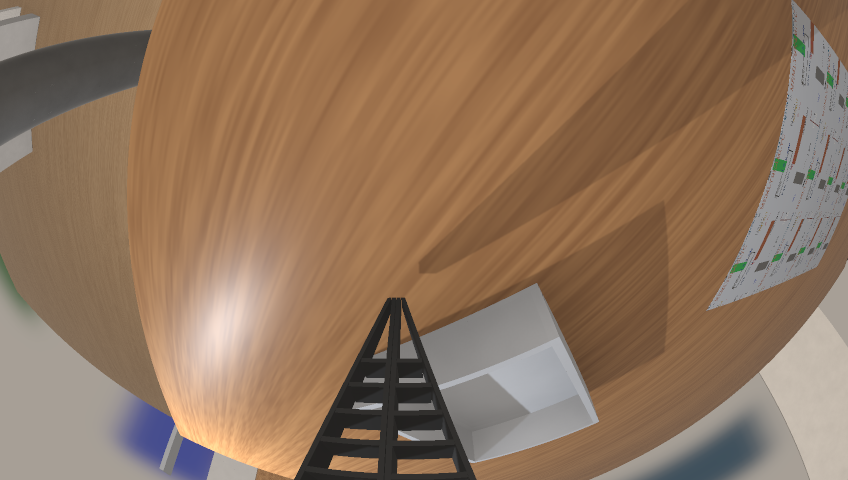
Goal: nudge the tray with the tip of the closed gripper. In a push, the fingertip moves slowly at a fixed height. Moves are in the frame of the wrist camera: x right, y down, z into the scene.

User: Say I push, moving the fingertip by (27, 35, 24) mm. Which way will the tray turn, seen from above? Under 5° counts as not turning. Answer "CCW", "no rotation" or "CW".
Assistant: no rotation

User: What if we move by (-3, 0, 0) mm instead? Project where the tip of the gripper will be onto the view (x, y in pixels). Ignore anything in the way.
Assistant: (389, 302)
